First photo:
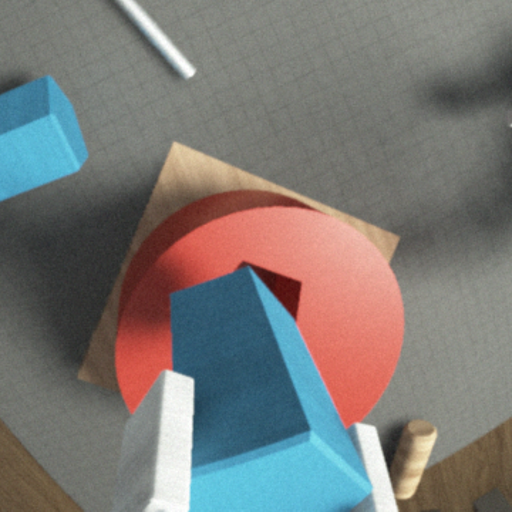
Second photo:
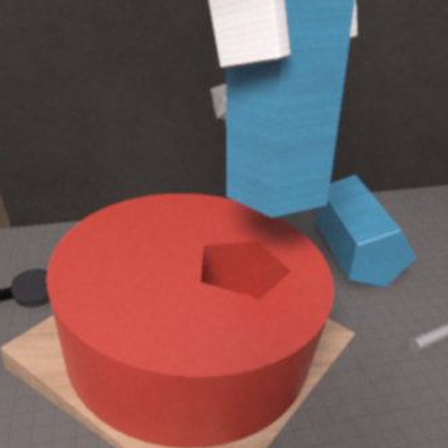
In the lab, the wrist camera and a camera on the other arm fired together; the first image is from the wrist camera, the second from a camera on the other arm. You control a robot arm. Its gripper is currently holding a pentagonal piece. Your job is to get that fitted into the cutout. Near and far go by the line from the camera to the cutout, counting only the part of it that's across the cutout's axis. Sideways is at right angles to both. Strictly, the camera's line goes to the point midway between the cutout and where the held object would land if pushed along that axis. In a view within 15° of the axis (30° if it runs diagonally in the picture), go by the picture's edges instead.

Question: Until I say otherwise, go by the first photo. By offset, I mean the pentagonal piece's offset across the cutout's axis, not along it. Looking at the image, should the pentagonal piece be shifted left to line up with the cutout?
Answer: No
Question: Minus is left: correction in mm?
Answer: 10 mm
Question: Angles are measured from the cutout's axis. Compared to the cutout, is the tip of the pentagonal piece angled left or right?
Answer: Right.
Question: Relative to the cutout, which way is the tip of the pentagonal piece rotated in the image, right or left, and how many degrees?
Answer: Right, 7 degrees
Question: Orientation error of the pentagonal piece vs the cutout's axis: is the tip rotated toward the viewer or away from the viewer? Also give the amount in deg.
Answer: 5° toward
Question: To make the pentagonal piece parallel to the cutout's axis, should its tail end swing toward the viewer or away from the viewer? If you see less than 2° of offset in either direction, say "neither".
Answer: Toward
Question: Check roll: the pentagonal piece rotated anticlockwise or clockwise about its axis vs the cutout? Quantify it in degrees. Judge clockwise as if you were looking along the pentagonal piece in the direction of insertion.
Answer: 28° clockwise
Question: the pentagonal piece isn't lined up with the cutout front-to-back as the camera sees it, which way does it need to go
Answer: back, away from the camera
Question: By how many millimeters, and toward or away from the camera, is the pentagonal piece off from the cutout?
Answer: 14 mm toward the camera.
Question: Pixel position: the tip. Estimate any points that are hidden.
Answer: (227, 323)
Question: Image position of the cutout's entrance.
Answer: (254, 312)
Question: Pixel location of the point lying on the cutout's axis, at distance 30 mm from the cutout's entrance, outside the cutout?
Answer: (276, 346)
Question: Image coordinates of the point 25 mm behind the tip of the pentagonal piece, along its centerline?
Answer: (237, 369)
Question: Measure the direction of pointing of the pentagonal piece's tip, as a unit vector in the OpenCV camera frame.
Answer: [-0.08, -0.19, 0.98]
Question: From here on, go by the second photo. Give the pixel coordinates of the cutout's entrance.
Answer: (242, 266)
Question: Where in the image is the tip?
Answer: (277, 196)
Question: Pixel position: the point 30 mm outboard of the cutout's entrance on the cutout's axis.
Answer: (251, 204)
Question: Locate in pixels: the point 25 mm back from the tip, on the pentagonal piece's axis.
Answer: (281, 134)
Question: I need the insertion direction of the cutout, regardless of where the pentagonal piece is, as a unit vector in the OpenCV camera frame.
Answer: [-0.12, 0.72, 0.69]
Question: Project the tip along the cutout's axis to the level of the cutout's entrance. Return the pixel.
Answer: (267, 250)
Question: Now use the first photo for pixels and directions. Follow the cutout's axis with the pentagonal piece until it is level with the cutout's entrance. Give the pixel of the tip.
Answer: (213, 294)
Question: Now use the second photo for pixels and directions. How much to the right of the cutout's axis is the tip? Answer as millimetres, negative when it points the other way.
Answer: +10
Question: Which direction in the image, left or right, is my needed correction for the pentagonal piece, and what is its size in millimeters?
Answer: Left, 10 mm
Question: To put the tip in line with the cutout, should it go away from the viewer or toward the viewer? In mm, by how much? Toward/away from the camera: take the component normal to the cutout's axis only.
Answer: 14 mm toward
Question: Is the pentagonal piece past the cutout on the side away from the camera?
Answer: Yes
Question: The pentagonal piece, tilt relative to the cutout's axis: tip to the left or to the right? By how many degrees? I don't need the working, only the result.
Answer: 7° right
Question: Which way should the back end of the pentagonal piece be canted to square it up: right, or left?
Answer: It should be canted right.
